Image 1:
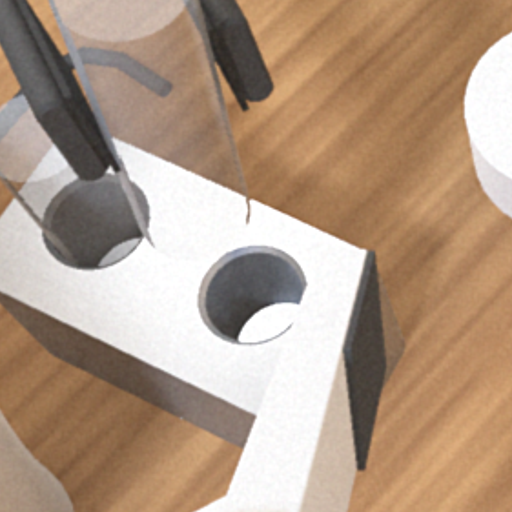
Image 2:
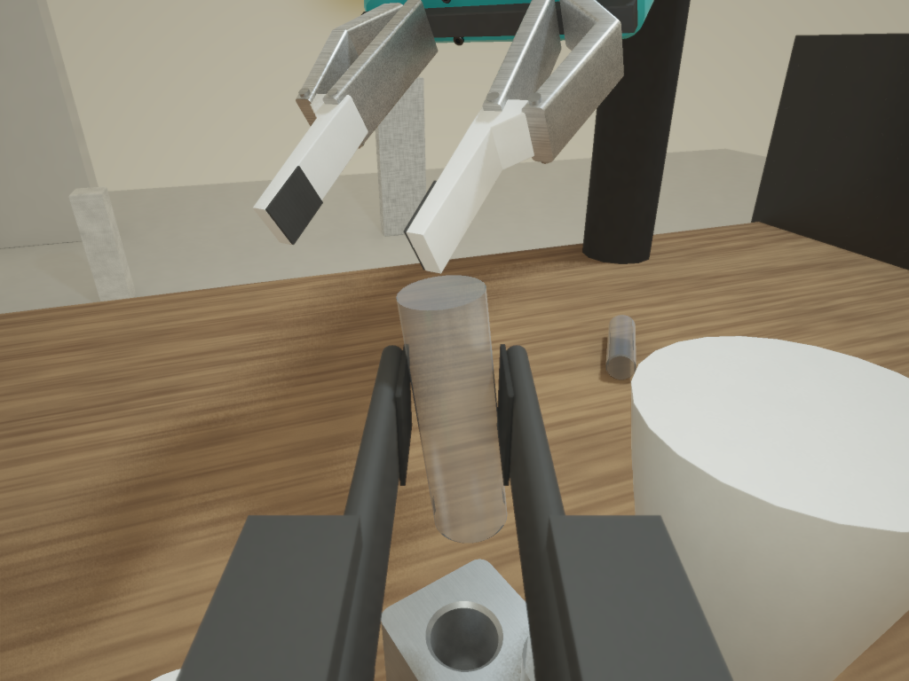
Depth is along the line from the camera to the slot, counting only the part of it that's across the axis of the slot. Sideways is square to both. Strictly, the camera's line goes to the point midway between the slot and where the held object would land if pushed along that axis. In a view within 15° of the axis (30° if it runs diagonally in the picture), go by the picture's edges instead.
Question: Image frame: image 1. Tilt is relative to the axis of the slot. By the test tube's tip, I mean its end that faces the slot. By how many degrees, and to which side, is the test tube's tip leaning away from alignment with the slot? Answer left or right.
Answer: 6 degrees, left
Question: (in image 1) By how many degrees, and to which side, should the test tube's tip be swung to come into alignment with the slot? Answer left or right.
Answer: 6 degrees, right
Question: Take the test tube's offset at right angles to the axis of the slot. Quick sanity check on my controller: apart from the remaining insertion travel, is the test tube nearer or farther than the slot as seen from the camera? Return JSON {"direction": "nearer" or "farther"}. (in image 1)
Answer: {"direction": "nearer"}
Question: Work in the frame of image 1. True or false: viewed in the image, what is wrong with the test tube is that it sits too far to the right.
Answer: False
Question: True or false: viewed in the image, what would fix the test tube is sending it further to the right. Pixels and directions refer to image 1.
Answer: True
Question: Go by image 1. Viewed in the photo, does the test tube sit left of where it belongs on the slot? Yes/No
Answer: Yes
